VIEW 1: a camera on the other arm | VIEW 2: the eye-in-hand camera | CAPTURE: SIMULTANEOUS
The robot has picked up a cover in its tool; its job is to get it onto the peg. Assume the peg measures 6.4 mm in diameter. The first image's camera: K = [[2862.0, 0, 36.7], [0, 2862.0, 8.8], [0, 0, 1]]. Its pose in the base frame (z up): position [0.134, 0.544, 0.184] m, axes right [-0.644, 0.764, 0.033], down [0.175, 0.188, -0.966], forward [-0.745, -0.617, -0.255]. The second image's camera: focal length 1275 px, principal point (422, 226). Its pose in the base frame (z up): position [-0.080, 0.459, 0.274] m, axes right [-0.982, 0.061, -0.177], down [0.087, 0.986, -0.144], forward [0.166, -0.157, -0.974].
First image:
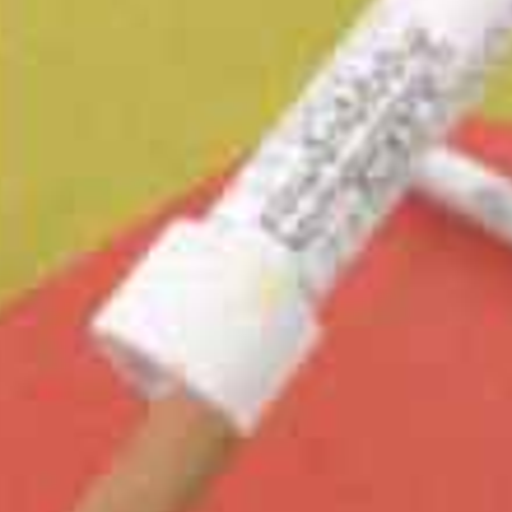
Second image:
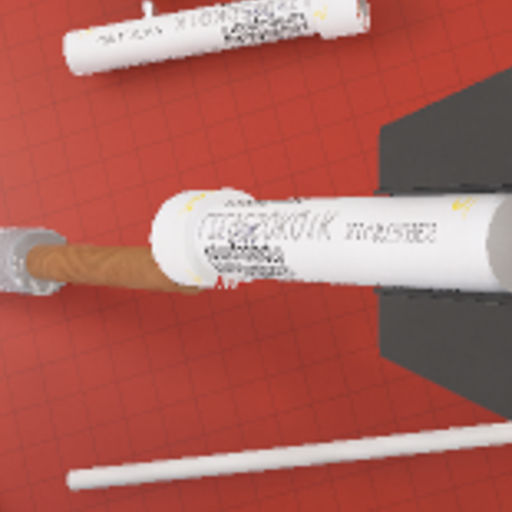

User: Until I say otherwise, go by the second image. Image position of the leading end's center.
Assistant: (194, 238)

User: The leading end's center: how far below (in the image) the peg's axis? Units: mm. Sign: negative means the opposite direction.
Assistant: -4.6

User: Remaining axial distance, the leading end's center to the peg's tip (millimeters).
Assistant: 0.1 mm

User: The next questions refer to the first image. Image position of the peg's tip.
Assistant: (208, 415)

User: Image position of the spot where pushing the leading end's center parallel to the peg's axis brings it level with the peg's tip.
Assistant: (162, 388)

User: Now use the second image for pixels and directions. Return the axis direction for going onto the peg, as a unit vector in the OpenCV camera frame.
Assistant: [-0.61, 0.00, 0.79]

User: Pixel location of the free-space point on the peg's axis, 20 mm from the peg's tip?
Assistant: (265, 275)

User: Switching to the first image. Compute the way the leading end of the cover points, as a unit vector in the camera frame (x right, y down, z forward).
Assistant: [-0.61, 0.74, -0.27]

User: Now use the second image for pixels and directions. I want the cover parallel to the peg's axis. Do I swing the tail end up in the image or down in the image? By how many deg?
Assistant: 0.0 degrees

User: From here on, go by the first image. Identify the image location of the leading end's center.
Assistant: (163, 387)

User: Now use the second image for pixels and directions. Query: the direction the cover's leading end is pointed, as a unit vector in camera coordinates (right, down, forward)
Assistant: [-0.61, 0.00, 0.79]

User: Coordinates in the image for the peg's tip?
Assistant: (192, 271)

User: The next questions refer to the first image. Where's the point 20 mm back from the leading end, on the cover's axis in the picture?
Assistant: (328, 174)

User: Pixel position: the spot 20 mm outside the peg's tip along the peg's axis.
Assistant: (375, 198)

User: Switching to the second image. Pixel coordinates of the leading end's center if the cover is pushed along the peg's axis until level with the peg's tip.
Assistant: (193, 238)

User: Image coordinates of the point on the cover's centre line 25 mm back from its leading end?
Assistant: (288, 239)

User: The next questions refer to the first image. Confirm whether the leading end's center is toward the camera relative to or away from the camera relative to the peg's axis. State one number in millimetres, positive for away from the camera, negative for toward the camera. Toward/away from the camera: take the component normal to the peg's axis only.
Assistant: 2.7

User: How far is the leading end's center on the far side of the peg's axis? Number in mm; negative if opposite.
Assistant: 2.7
